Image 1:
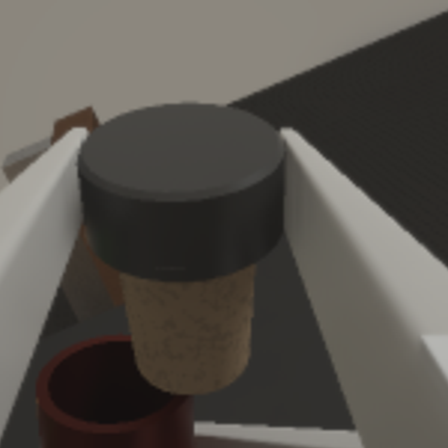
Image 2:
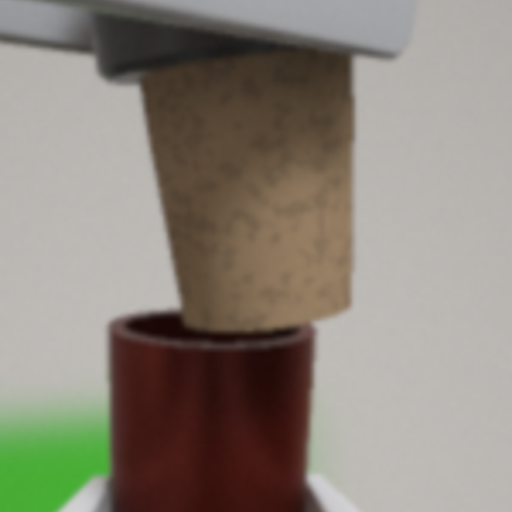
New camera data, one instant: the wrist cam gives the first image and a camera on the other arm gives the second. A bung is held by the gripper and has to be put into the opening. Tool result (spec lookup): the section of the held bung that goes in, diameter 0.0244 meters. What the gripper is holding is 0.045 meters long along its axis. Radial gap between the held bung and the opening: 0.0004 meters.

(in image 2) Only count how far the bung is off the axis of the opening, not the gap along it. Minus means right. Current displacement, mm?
-7 mm
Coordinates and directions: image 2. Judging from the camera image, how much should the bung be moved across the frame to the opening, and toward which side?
7 mm toward the left
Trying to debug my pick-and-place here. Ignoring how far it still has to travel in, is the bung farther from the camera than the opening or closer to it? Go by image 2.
Closer
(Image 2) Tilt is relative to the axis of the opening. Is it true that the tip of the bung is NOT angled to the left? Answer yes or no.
yes
